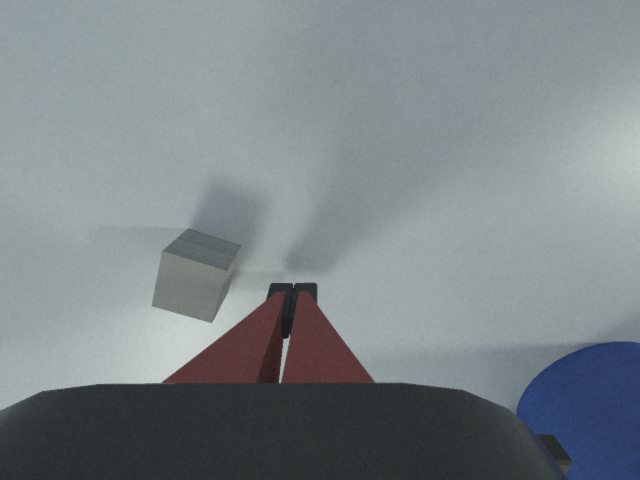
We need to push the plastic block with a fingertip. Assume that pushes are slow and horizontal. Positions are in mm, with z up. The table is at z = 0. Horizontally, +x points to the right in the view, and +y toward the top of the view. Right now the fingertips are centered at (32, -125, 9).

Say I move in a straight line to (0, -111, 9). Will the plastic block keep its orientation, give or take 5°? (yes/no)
no

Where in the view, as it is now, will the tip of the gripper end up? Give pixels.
(210, 259)

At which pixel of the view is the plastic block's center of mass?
(199, 273)
